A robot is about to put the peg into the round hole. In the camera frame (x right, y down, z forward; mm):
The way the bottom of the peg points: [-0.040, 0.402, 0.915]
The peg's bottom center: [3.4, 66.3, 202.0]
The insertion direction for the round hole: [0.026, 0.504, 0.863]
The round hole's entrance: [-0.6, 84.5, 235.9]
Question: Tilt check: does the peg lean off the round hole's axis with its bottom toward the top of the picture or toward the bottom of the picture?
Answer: up
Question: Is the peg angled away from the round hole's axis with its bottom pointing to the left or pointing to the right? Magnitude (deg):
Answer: left, 4°
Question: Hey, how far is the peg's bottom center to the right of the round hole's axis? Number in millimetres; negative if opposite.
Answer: 5.0
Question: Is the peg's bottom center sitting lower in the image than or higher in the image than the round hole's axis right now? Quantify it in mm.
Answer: lower, 1.4 mm
